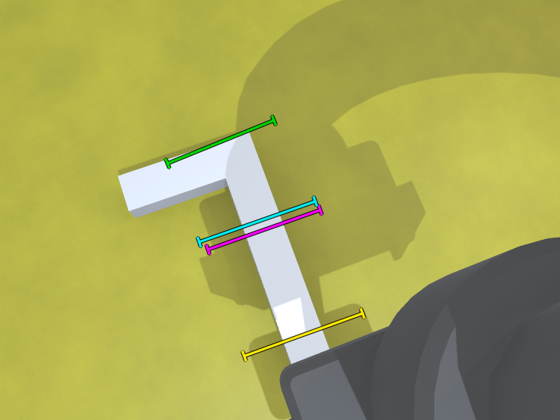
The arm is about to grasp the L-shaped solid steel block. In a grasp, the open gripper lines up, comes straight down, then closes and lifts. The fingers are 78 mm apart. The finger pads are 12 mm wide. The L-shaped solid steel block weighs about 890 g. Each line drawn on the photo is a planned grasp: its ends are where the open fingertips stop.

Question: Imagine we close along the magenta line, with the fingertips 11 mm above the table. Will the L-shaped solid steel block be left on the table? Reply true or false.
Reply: false
